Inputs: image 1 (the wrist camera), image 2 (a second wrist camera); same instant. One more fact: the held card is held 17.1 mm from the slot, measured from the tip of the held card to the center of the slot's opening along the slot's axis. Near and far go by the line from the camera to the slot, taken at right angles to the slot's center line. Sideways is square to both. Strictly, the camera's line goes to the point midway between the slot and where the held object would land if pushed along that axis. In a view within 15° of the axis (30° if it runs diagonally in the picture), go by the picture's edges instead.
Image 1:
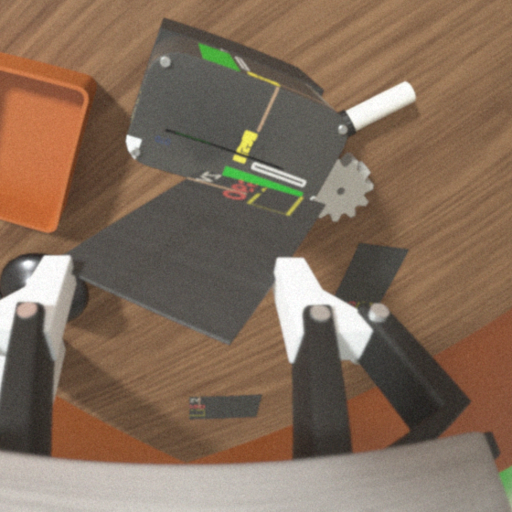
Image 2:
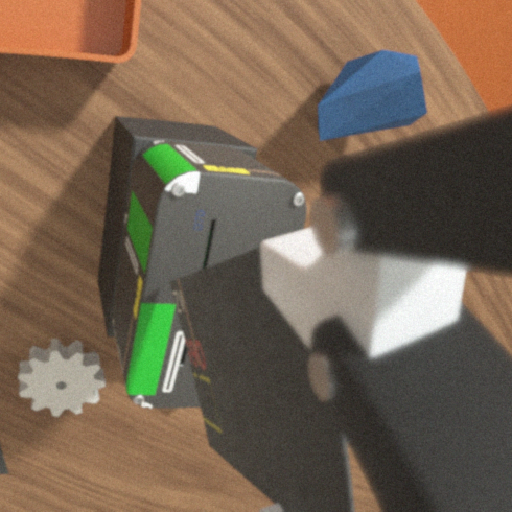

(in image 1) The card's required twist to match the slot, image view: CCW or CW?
CW
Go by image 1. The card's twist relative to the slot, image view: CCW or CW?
CCW
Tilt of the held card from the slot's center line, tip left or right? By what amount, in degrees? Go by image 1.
27 degrees right
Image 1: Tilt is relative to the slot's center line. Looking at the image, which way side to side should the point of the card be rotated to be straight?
Left
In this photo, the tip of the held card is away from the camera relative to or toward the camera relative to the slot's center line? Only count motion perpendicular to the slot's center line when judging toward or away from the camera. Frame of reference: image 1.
Away
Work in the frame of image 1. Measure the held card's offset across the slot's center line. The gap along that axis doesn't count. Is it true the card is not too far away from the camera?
No
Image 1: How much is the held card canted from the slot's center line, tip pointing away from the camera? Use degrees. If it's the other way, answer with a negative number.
18
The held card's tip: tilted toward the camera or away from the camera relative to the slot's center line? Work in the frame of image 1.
Away
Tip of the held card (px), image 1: [261, 186]
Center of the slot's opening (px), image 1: [227, 150]
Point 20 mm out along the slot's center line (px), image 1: [232, 171]
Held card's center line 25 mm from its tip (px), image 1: [235, 208]
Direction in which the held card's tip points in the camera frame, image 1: [0.54, -0.43, 0.72]
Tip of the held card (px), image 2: [192, 365]
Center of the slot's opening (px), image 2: [197, 298]
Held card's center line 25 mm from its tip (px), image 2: [215, 374]
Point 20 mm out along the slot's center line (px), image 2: [215, 332]
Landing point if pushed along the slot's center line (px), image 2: [179, 334]
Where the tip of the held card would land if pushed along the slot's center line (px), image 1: [254, 167]
